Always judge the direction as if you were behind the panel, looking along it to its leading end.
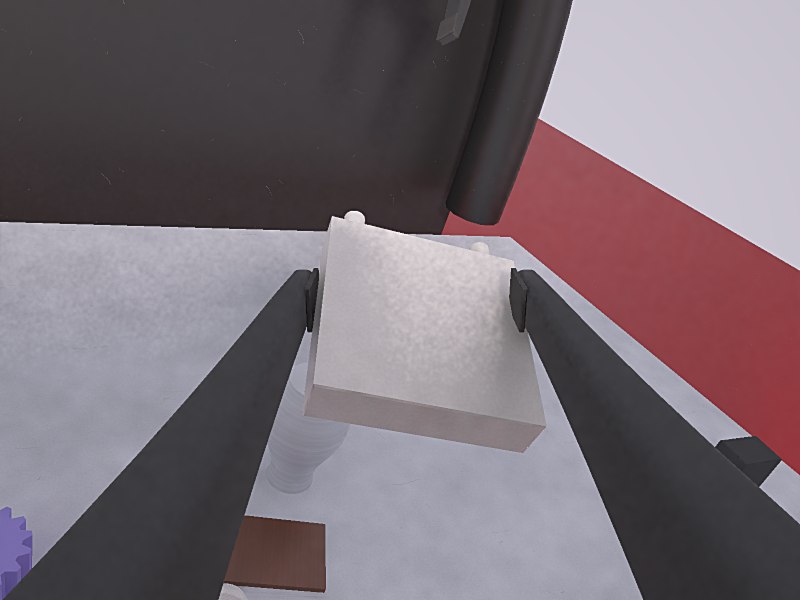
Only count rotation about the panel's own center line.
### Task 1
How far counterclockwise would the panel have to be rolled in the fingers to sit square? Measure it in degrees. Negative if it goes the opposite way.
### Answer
18

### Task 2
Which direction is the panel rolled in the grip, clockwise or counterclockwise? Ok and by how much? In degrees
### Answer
18 degrees clockwise
